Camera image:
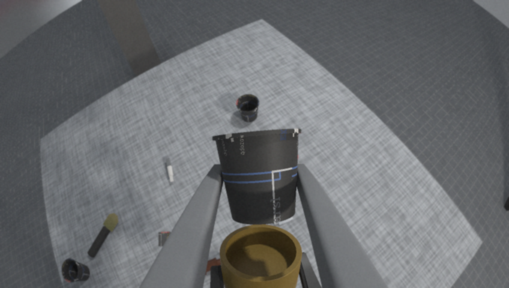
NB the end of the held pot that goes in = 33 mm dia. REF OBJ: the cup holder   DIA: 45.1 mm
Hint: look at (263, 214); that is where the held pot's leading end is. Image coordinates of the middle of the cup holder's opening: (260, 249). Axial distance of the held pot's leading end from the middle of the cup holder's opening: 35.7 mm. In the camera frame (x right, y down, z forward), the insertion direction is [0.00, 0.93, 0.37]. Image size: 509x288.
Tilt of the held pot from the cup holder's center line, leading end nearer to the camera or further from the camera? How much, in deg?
21° nearer
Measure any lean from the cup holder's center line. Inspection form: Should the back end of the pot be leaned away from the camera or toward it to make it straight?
The back end should be leaned 21° toward the camera.
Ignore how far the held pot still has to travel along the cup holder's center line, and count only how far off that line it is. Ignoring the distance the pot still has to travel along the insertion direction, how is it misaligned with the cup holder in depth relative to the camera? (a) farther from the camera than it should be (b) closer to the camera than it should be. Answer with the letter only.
b
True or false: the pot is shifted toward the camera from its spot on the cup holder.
True
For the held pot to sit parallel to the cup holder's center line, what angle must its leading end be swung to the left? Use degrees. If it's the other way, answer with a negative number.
6
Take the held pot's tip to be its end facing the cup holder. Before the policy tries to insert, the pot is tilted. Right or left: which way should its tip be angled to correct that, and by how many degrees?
Left, 6 degrees
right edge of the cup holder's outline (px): (296, 249)
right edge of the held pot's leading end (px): (294, 211)
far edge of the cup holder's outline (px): (261, 227)
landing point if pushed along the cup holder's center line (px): (262, 260)
